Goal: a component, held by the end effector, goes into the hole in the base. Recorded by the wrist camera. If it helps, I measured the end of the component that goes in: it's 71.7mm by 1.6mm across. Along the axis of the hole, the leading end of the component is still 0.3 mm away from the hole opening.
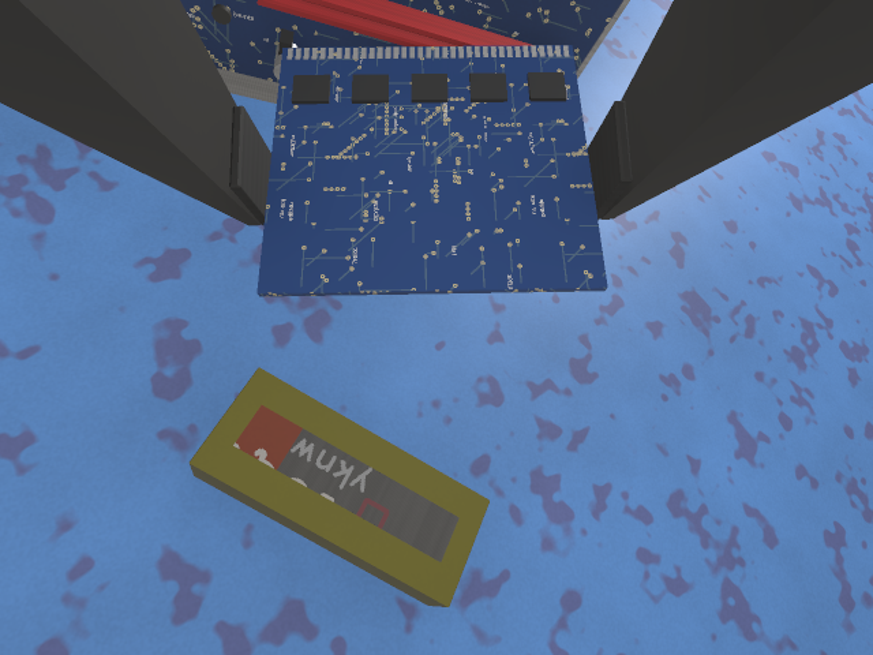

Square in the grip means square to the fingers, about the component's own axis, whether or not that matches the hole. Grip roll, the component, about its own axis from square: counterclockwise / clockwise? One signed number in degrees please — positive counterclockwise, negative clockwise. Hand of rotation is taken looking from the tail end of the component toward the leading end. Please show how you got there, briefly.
Across its leading end, its midline runs from (289,49) to (565,47)
Square in the fingers, that would run from (289,49) to (565,47)
So it's rolled about 0°
Answer: 0
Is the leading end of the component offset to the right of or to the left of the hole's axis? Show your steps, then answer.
Leading end at (428,48), hole at (418,39)
Gap along the axis ≈ 0.3 mm
Pushed straight in, it lands at (428,47)
Its miss has a component of 9.1 px right
Scale that way ≈ 4.04 px/mm
Offset = 9.1 / 4.04 = 2.3 mm
Answer: right
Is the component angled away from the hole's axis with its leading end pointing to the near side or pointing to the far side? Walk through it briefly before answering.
Leading end at (428,48)
50 mm back along its center line: (431,222)
If it were straight, that would be at (432,210)
The difference has a component of 12.5 px to the far side
At about 2.9 px/mm, that's 12.5 / 2.9 = 4.3 mm
Its tail end leans asin(4.3 / 50) = 5° that way, so its leading end points to the near side
Answer: near side
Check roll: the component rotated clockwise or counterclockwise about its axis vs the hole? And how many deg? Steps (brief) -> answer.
Across its leading end, its midline runs from (289,49) to (565,47)
Matched to the hole, that would run from (285,10) to (549,80)
So it's rolled about 18° counterclockwise
Answer: counterclockwise, 18°
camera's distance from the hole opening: 15.0 cm
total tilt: 5°
